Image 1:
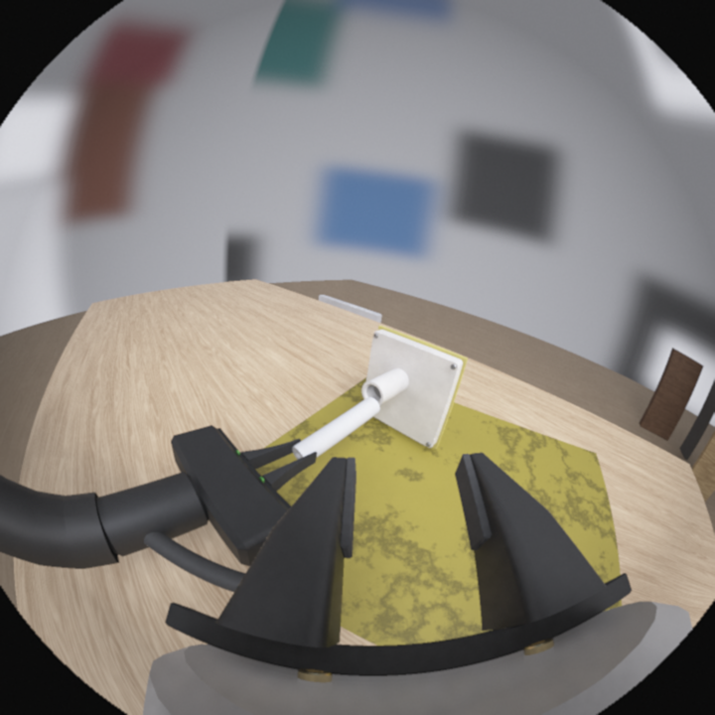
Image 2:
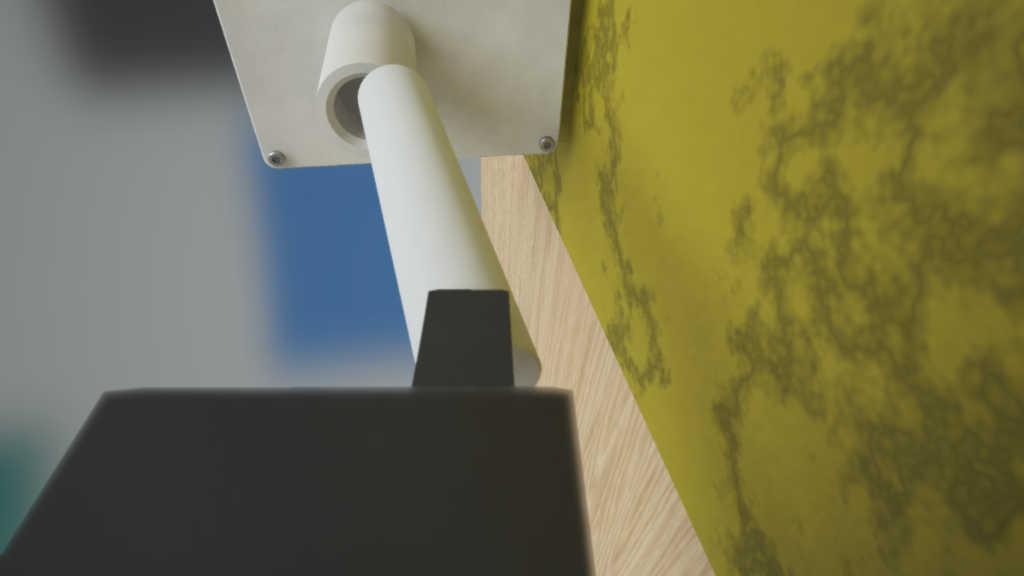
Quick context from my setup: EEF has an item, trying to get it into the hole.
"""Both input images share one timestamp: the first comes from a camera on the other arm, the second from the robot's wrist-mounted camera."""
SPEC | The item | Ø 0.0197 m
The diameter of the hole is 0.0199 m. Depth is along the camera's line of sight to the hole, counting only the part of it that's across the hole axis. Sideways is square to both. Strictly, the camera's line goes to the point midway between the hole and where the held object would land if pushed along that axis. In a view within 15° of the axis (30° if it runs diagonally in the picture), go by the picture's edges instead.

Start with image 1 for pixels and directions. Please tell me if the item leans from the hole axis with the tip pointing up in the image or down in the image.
Up

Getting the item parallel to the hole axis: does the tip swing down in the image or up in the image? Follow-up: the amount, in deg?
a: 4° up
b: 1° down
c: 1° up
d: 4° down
d

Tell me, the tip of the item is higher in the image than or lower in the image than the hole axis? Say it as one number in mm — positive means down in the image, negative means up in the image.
11

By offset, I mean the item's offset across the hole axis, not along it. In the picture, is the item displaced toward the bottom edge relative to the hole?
Yes

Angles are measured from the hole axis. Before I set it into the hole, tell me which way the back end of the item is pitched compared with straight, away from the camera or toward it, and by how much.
Away from the camera by 7°

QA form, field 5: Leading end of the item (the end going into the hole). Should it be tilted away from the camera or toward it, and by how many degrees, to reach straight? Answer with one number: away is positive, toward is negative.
7°
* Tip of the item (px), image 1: x=372, y=405
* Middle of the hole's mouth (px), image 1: x=372, y=394
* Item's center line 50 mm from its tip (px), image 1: x=339, y=428
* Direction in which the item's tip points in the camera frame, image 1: [0.67, -0.35, 0.66]
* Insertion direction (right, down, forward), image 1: [0.64, -0.23, 0.73]
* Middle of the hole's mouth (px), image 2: x=368, y=113
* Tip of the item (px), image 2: x=394, y=99
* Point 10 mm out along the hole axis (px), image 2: x=367, y=129
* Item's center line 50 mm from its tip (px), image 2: x=427, y=204
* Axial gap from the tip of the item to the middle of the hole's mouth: 6 mm
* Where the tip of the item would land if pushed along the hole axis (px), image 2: x=394, y=89
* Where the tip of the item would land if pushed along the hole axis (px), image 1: x=376, y=403

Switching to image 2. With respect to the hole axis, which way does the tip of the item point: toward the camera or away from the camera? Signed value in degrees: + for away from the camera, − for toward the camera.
0

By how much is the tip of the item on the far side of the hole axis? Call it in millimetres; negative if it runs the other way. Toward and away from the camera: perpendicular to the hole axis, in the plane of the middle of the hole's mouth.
-8

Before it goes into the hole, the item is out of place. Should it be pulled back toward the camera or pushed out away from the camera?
Pushed out

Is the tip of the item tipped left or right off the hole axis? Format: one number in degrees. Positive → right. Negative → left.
-8

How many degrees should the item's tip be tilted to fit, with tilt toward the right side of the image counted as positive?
8°
